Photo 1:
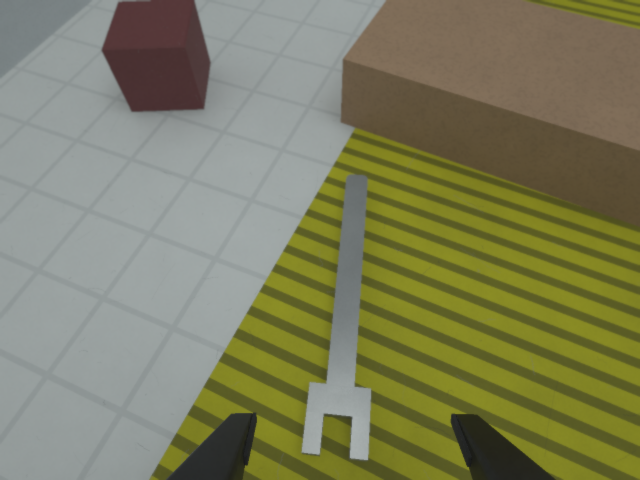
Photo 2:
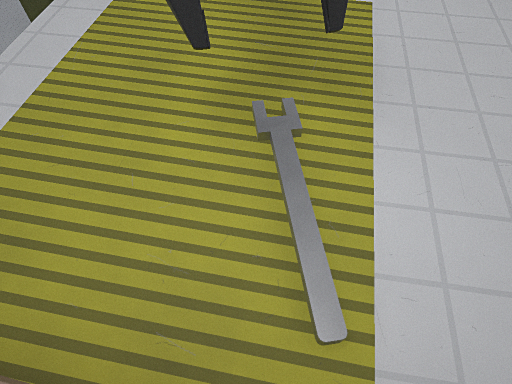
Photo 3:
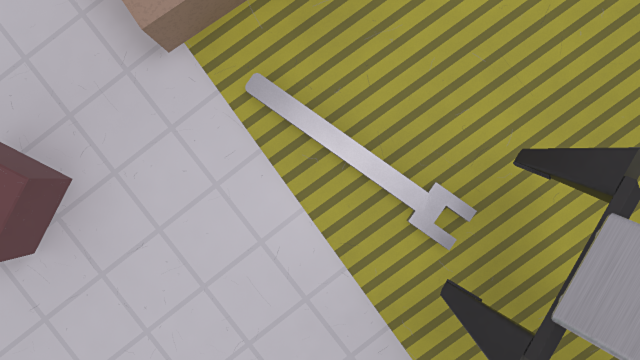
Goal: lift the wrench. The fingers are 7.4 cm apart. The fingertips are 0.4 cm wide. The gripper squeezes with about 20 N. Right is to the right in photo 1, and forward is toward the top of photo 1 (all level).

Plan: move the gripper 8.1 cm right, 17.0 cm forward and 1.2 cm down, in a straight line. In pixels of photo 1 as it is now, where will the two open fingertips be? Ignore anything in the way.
(414, 120) and (537, 119)

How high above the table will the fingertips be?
5.1 cm

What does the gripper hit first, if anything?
The box

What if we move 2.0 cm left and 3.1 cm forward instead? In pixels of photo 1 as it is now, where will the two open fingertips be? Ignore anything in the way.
(214, 338) and (390, 339)

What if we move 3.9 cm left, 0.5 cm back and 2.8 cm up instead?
(123, 419) and (352, 420)
